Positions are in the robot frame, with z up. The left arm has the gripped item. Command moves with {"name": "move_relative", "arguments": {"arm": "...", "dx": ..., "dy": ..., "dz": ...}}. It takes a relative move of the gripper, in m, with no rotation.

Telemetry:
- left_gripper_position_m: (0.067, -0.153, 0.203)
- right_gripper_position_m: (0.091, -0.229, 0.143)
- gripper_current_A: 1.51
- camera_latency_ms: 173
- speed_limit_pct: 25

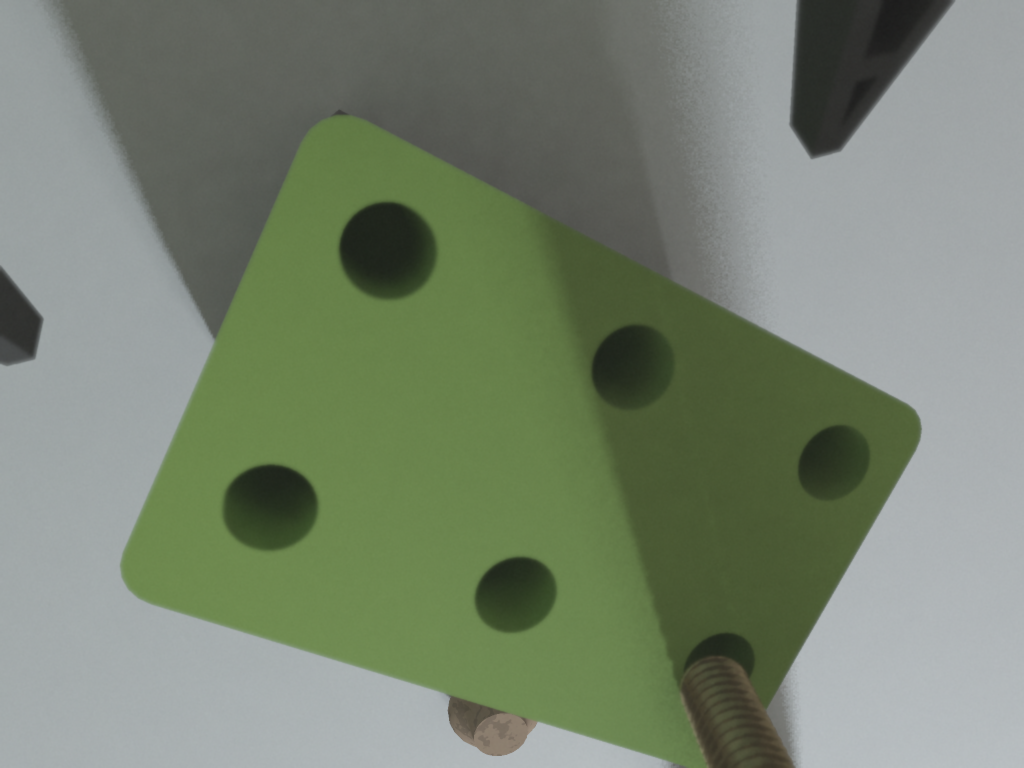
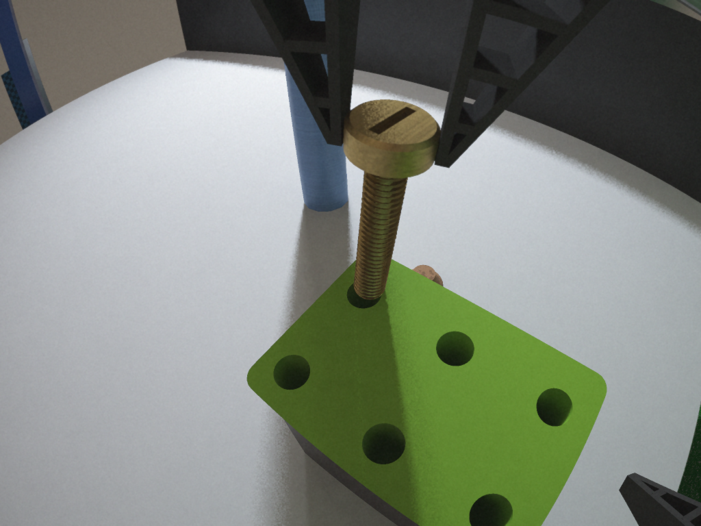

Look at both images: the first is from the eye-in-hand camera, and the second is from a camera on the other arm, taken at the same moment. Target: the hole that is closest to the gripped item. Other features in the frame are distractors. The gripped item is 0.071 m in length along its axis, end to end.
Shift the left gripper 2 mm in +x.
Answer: {"name": "move_relative", "arguments": {"arm": "left", "dx": 0.002, "dy": 0.000, "dz": 0.000}}
